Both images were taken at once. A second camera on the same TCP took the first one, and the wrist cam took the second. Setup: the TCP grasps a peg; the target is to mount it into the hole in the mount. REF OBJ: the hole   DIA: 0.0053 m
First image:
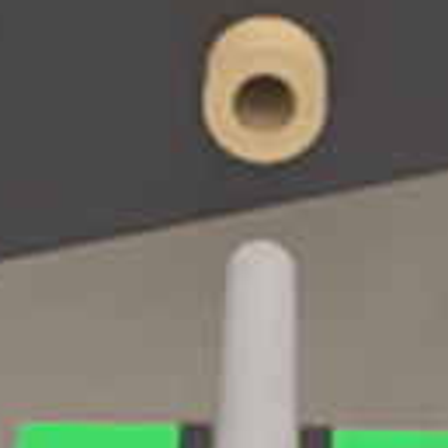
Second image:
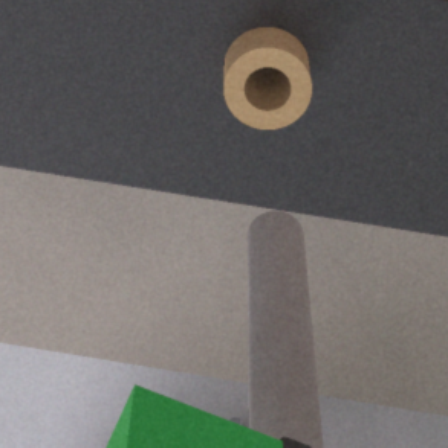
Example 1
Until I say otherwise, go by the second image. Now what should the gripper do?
It's lined up and straight, so slide it straight in.
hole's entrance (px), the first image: (264, 104)
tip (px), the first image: (260, 273)
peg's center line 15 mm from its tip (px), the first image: (258, 357)
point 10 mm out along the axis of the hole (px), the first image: (263, 146)
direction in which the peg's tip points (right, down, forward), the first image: [0.00, -0.45, 0.89]
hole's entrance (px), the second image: (267, 89)
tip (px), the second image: (275, 236)
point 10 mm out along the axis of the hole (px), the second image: (269, 122)
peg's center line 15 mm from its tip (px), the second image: (280, 324)
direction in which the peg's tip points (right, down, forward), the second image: [0.09, -0.30, 0.95]
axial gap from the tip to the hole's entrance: 37 mm
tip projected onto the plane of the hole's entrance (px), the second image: (267, 89)
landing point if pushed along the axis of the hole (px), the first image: (264, 104)
